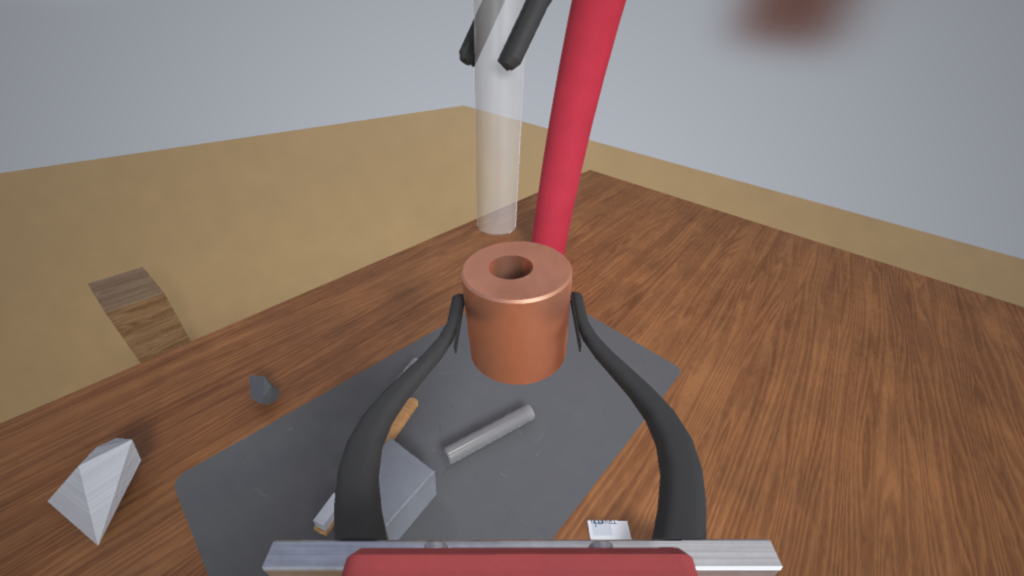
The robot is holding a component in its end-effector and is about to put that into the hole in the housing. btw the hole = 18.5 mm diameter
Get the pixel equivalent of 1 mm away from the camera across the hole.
1.3

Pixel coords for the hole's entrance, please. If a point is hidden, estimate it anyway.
(510, 266)

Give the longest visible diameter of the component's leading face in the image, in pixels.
35 px

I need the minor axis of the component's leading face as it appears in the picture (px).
16 px

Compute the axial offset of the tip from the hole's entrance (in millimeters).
20.2 mm

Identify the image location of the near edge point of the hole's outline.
(511, 279)

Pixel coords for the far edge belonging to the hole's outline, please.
(510, 255)

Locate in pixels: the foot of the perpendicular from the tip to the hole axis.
(509, 222)

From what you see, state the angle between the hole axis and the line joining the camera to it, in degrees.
57 degrees

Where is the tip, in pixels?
(496, 227)

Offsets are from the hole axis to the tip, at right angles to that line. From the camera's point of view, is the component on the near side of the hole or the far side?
The near side.

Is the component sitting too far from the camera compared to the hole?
No

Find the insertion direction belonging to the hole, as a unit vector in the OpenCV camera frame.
[0.02, 0.81, 0.59]

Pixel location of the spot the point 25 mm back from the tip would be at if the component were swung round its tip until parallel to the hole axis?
(492, 160)

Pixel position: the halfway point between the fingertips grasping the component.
(485, 64)

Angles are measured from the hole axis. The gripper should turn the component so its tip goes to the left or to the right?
So the tip goes to the right.

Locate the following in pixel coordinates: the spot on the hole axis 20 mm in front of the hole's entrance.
(509, 223)

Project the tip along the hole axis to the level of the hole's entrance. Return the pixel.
(498, 272)

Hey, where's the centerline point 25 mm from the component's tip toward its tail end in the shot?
(497, 160)
